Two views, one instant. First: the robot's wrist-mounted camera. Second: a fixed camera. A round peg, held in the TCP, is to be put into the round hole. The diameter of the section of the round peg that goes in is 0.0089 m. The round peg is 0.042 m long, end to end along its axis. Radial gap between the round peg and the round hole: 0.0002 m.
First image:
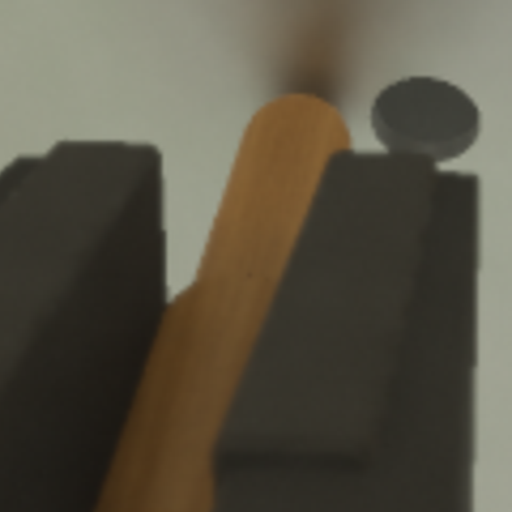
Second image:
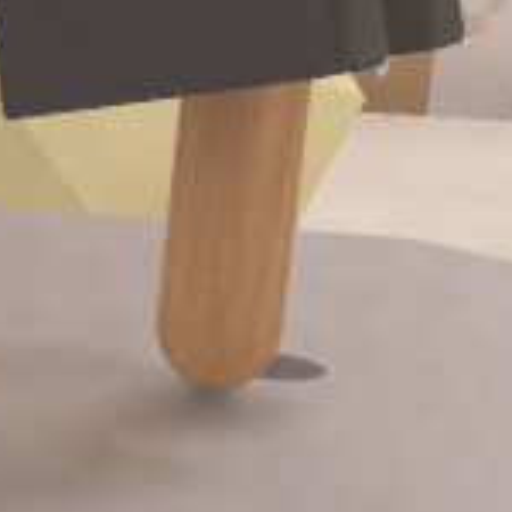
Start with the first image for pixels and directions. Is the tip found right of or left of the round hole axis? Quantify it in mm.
9.8 mm left
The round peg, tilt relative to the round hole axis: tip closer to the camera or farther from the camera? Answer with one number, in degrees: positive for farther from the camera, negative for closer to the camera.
0
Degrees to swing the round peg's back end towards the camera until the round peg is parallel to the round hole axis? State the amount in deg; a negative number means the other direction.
0
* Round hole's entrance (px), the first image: x=425, y=120
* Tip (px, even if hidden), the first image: x=306, y=114
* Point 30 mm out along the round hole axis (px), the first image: x=375, y=420
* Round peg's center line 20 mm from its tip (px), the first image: x=254, y=296
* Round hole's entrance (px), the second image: x=263, y=365
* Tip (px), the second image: x=212, y=386
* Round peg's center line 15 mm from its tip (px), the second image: x=236, y=173
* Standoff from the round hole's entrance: 0.2 mm
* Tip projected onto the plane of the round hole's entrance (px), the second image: x=212, y=388
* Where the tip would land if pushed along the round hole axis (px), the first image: x=306, y=113
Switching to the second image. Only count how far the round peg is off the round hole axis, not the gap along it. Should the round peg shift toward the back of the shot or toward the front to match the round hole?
Toward the back
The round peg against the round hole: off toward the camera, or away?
toward the camera
